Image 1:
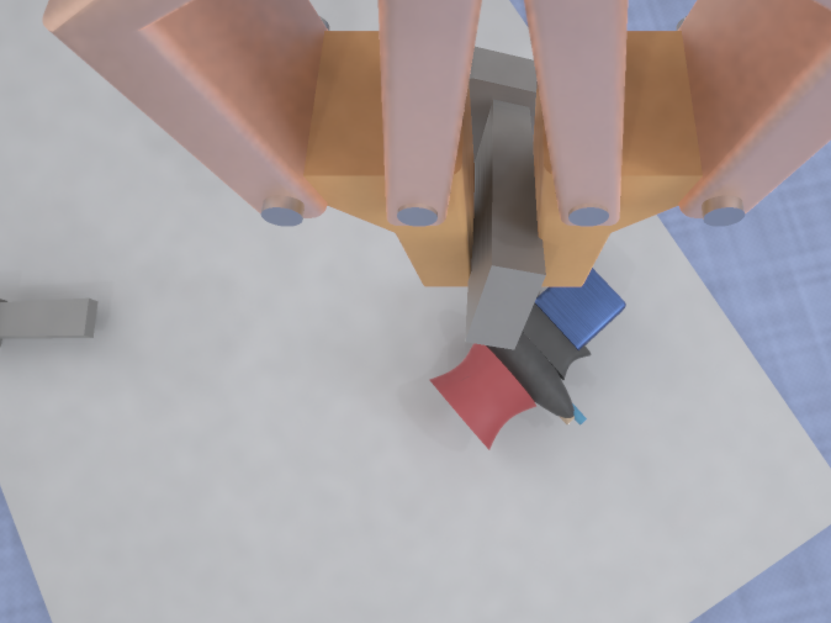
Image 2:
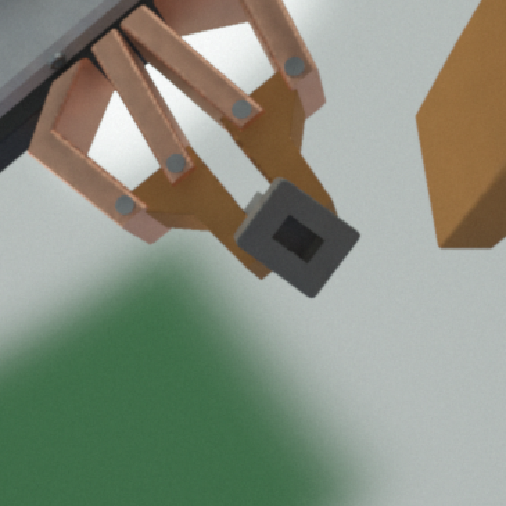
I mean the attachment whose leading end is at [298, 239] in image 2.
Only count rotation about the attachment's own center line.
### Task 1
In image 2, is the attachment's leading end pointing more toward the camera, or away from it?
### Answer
toward

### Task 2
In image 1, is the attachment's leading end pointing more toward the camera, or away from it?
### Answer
away

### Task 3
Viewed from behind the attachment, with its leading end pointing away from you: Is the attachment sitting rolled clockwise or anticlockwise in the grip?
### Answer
clockwise
